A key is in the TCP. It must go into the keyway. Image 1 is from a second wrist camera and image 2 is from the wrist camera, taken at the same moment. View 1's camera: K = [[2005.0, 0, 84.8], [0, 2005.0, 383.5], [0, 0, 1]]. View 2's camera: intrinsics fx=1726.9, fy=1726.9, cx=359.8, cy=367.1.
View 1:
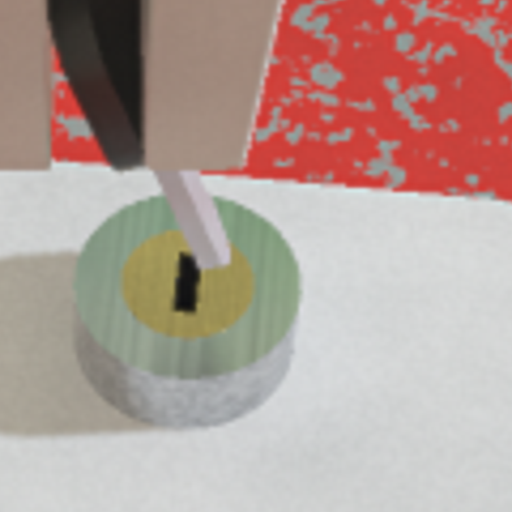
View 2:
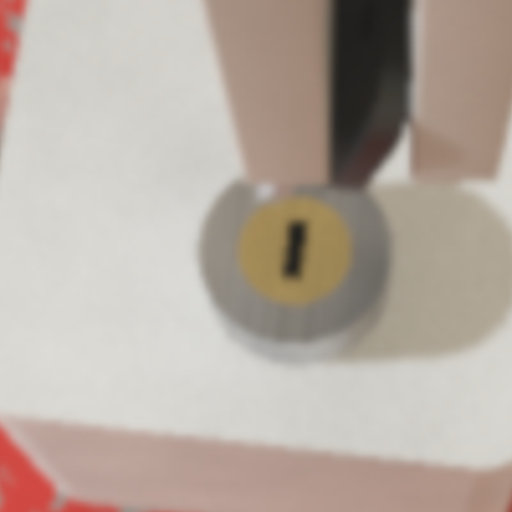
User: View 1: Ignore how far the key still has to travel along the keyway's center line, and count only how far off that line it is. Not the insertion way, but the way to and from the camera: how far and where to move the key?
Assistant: 3 mm farther from the camera

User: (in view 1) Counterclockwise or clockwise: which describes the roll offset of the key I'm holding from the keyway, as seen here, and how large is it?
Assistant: Counterclockwise, 6.8°.

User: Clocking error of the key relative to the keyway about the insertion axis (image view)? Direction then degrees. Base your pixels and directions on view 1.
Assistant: CCW 6.8 deg

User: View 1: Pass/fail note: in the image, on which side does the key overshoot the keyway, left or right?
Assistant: Right

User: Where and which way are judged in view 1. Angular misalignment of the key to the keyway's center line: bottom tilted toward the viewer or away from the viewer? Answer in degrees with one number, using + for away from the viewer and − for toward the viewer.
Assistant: 2.5

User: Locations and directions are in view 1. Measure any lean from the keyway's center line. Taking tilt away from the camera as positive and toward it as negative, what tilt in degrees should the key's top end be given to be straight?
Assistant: +2.5°

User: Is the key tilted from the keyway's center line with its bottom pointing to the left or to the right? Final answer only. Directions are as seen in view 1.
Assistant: Right

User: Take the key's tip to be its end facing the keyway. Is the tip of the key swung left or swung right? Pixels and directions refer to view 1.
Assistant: It's swung right.
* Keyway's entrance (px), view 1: (187, 283)
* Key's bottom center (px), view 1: (218, 255)
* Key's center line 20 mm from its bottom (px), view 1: (157, 122)
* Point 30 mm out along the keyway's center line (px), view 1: (200, 72)
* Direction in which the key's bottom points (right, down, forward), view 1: [0.31, 0.50, 0.81]
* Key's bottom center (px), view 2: (268, 194)
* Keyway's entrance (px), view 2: (295, 250)
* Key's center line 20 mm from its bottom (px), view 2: (319, 120)
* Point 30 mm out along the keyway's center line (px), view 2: (281, 145)
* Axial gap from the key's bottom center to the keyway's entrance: 9 mm
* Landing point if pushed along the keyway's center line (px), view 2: (273, 223)
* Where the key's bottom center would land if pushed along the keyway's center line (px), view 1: (214, 310)

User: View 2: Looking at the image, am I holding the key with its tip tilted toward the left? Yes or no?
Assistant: Yes

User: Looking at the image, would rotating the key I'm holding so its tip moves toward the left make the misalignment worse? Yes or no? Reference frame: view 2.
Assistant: Yes
